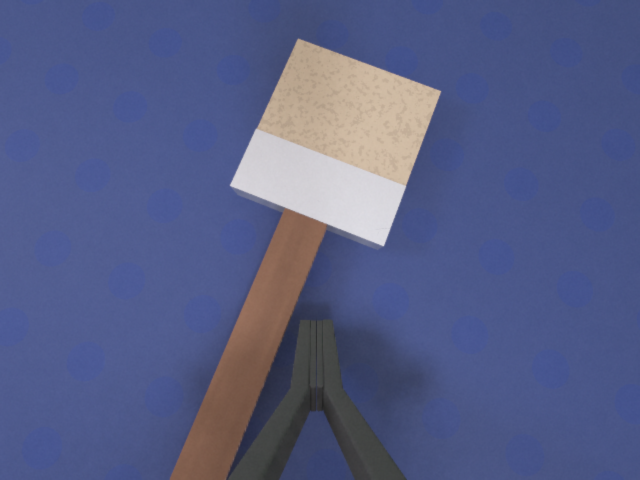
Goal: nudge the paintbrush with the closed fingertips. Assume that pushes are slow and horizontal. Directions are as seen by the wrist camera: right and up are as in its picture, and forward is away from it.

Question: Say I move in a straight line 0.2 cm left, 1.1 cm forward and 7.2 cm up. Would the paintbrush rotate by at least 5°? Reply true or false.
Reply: false

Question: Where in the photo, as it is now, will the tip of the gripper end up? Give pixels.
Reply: [312, 154]

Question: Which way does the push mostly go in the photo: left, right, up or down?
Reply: up

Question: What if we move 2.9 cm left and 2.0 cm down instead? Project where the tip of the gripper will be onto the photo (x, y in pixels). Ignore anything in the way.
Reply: [242, 383]
